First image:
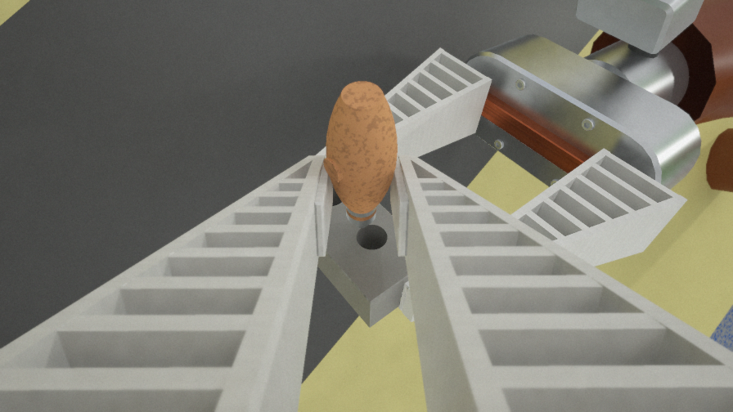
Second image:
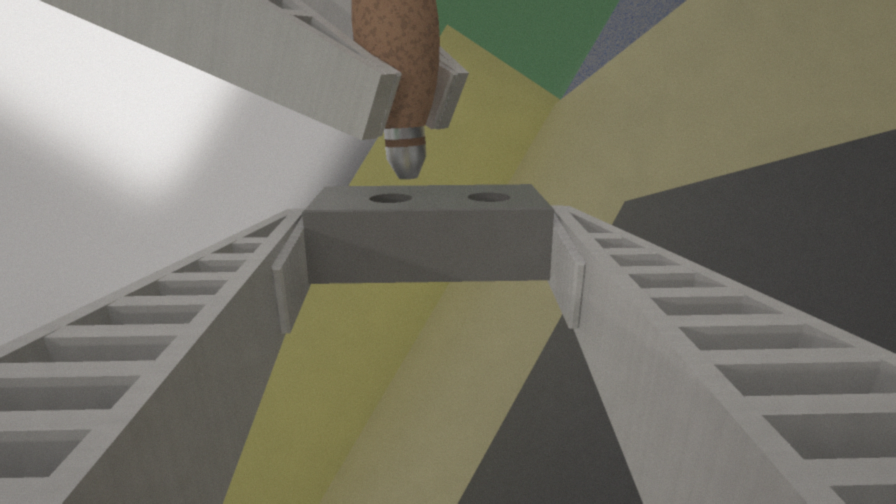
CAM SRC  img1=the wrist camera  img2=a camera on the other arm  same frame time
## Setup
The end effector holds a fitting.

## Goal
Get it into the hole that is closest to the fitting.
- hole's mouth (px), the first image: (371, 236)
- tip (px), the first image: (361, 222)
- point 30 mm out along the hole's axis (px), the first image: (373, 170)
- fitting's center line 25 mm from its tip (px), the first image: (361, 170)
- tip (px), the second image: (408, 178)
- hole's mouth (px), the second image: (390, 198)
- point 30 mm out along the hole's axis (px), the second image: (385, 57)
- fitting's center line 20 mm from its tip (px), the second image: (400, 85)
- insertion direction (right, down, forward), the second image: [0.01, 0.95, 0.32]
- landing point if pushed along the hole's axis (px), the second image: (408, 196)
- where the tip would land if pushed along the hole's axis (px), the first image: (361, 230)
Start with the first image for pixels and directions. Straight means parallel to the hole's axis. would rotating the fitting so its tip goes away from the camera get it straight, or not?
no
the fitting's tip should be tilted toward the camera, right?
yes
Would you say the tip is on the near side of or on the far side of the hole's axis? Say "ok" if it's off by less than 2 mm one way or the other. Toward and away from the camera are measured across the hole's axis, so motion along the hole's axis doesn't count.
far side
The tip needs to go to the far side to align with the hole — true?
no
